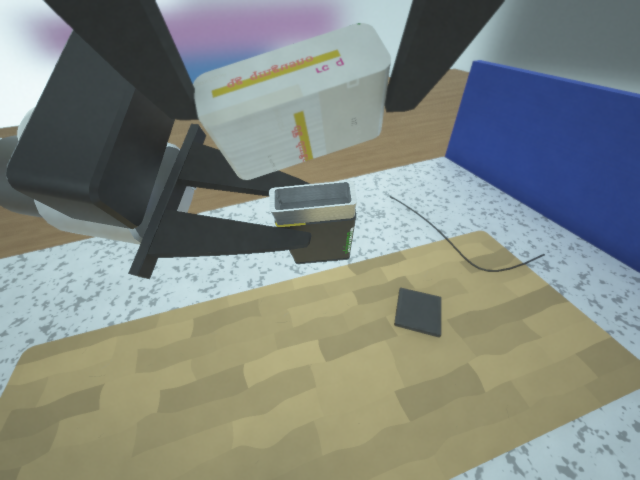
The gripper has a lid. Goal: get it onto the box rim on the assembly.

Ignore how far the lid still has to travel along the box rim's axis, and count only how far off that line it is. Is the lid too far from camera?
No

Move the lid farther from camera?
Yes

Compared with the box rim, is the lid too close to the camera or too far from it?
Too close

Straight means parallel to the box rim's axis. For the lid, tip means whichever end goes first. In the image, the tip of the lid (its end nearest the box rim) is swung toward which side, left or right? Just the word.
right

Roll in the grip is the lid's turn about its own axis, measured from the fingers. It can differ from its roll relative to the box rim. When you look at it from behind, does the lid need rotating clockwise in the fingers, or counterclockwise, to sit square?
clockwise

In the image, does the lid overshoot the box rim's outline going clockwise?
No.

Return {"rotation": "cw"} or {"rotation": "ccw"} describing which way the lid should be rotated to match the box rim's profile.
{"rotation": "cw"}
